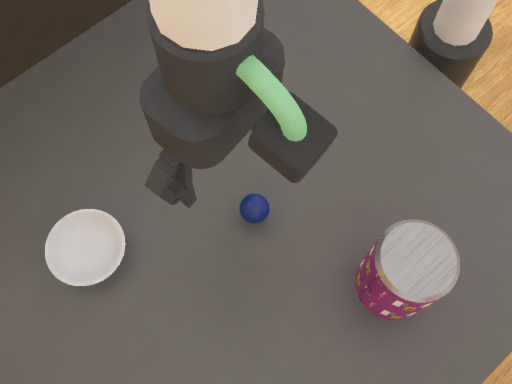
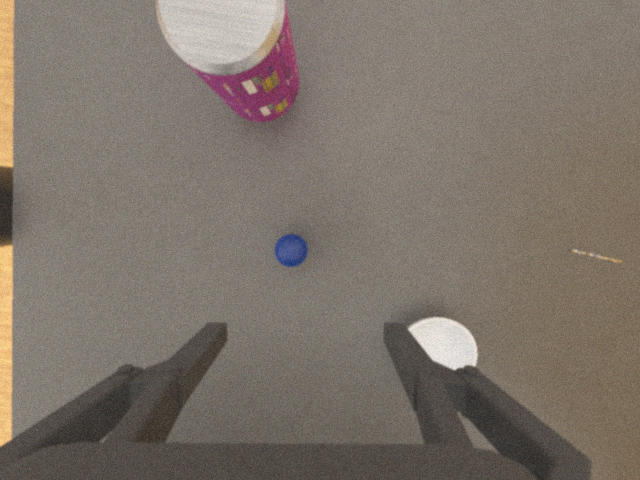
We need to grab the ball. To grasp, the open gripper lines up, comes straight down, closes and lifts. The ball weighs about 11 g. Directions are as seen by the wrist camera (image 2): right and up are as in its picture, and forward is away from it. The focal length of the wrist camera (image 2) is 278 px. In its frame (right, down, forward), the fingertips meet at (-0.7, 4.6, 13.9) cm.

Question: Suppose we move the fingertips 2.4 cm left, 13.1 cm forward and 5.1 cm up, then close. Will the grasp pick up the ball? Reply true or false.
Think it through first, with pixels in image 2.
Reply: Open fingertips: (247, 234) and (327, 234)
Their height above the table: 1.5 cm
Way in: clear.
The fingers overlap it by 1.4 cm from their tips.
They meet a corner or a slope.
That's too steep for friction to hold.
Answer: false
